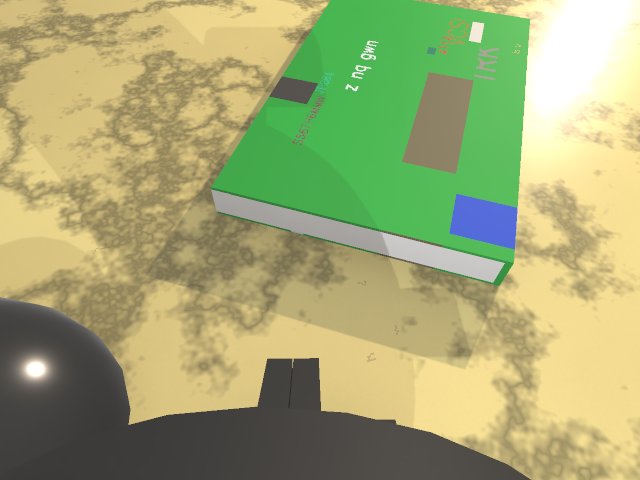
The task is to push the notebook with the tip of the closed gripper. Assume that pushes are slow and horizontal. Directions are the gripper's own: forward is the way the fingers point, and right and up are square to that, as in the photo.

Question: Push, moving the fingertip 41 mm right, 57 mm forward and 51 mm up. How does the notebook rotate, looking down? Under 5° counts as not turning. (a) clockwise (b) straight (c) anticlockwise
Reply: c

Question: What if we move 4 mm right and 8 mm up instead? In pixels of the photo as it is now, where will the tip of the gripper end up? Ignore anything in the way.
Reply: (309, 367)

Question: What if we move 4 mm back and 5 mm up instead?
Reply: (292, 389)

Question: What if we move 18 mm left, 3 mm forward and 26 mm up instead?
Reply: (213, 285)
